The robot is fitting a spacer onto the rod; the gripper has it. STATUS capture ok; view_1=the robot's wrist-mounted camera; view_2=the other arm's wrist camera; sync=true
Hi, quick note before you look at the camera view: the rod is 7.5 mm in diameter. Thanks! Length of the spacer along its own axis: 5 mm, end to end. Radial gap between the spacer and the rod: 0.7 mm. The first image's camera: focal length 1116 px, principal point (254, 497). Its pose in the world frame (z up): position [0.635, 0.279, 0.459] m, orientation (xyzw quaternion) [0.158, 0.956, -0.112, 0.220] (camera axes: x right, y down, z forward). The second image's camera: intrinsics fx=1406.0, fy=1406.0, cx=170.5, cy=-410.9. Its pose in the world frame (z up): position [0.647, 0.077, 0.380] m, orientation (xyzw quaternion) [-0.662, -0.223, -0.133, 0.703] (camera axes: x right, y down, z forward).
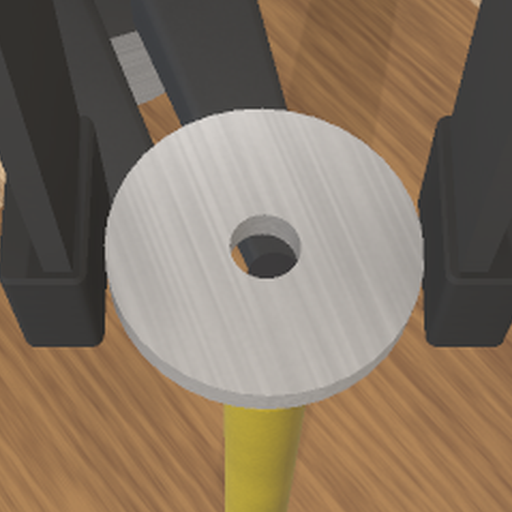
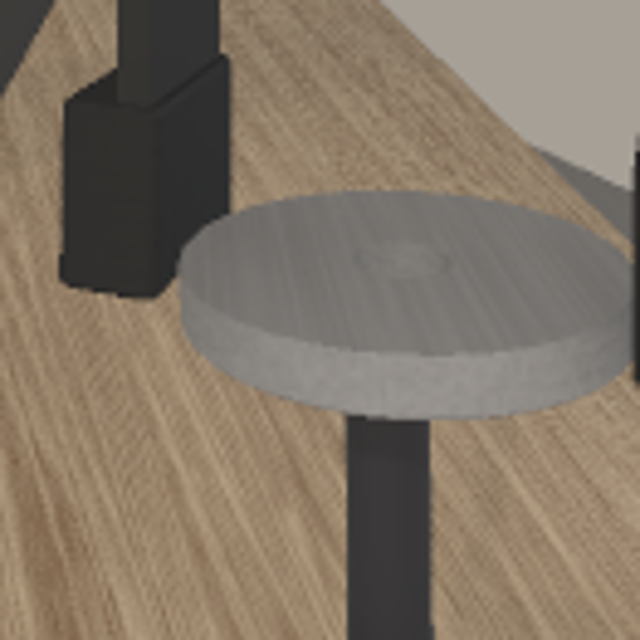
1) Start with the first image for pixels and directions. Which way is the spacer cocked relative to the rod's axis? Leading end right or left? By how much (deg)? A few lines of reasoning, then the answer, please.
Leading end at (263, 265)
10 mm back along its center line: (267, 225)
If it were straight, that would be at (265, 223)
The difference has a component of 2.2 px right
At about 8.27 px/mm, that's 2.2 / 8.27 = 0.3 mm
Its rear end leans asin(0.3 / 10) = 2° that way, so its leading end points left
So: 2° left
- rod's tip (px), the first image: (274, 277)
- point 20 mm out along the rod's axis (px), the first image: (281, 193)
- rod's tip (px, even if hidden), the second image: (386, 354)
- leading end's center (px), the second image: (404, 316)
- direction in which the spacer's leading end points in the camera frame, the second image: [0.02, 0.99, -0.11]
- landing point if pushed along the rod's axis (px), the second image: (405, 356)
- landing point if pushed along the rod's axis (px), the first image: (262, 278)
